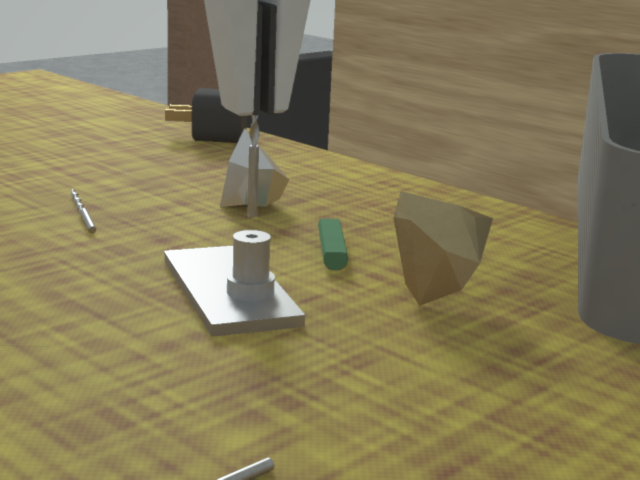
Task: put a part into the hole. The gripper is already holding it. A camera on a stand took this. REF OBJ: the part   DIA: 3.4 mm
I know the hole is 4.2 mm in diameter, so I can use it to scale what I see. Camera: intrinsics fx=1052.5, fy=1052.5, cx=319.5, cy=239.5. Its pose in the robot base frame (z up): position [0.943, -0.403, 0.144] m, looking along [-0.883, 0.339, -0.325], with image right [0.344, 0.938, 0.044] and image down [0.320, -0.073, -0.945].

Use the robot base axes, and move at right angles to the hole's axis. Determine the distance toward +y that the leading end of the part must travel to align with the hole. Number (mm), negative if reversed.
-0.1

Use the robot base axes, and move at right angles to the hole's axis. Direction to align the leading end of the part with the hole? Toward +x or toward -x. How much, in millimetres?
+x, 0.2 mm

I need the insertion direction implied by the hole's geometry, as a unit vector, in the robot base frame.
[0.00, 0.00, -1.00]

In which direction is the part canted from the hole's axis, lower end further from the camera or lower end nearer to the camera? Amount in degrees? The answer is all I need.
0°

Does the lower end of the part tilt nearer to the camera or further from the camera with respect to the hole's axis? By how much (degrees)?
0°

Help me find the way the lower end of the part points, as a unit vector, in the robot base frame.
[-0.01, 0.00, -1.00]
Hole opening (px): (251, 236)
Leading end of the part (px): (252, 216)
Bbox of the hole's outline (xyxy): [245, 234, 257, 238]
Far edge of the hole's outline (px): (251, 234)
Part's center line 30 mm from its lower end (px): (254, 131)
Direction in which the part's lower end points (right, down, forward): [-0.04, 0.94, 0.33]
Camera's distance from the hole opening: 36.7 cm
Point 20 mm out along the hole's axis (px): (253, 180)
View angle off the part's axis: 72°
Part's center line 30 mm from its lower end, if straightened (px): (254, 131)
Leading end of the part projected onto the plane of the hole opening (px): (252, 236)
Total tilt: 0°
